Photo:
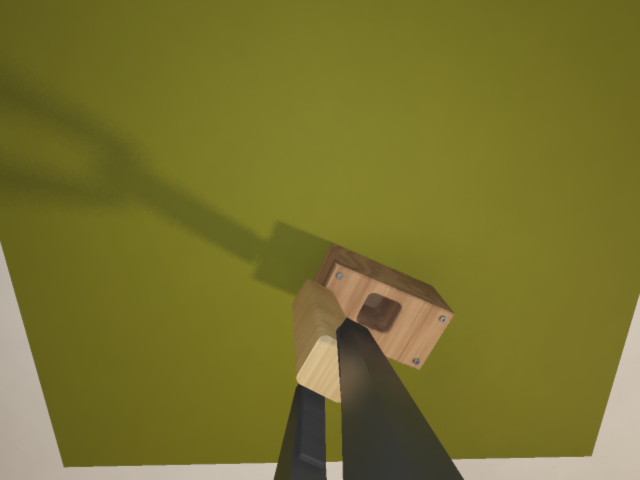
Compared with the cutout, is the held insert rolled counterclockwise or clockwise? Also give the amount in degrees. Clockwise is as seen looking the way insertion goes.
clockwise, 6°
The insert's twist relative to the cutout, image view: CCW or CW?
CW
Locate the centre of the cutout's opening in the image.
[378, 313]
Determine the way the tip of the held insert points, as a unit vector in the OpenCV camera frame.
[-0.10, -0.13, 0.99]
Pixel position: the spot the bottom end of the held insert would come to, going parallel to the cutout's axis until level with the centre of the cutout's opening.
[313, 296]
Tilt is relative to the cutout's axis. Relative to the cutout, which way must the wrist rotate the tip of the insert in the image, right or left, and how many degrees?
Right, 6 degrees
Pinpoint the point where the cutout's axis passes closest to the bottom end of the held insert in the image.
[380, 317]
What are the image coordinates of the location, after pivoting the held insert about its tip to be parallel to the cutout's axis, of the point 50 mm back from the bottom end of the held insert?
[314, 351]
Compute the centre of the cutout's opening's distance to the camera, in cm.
21.8 cm
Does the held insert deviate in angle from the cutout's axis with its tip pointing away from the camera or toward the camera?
away
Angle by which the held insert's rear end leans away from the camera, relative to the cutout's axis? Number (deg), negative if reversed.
-9
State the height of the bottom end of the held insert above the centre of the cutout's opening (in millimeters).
4.8 mm
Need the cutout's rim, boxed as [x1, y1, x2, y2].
[354, 291, 403, 335]
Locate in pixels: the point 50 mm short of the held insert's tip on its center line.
[322, 332]
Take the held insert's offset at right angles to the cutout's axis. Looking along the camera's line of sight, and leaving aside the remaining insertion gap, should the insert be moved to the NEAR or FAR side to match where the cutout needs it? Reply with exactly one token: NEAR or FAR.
FAR
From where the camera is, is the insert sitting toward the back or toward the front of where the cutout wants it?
front
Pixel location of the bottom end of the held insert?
[313, 300]
